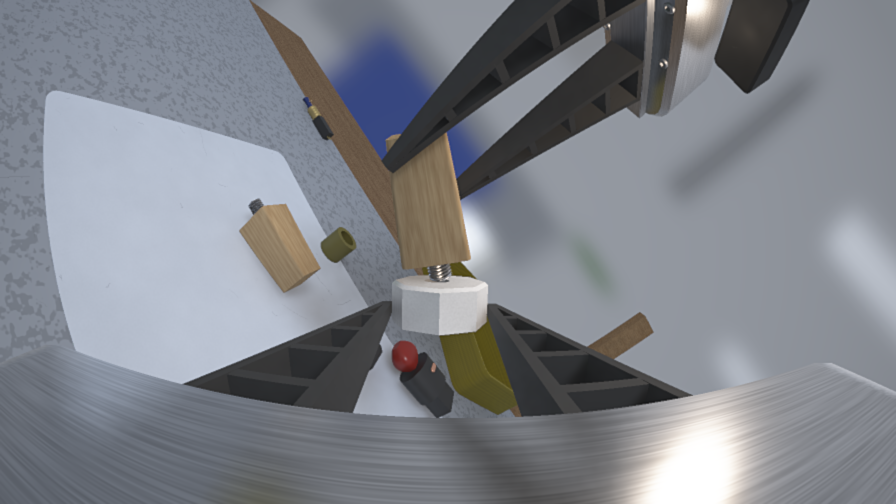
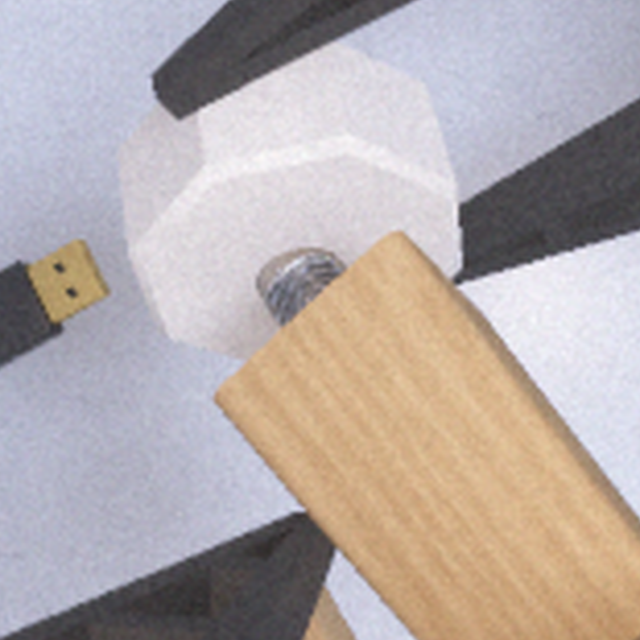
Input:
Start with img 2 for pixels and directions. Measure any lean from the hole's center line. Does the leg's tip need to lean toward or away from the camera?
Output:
It needs to lean away from the camera.

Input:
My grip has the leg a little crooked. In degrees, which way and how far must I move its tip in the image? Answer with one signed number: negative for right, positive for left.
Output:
-22°

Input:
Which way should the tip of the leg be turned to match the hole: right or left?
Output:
Right

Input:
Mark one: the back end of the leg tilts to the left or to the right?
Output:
right

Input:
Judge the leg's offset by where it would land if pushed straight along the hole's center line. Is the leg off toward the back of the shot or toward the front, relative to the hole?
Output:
Toward the front
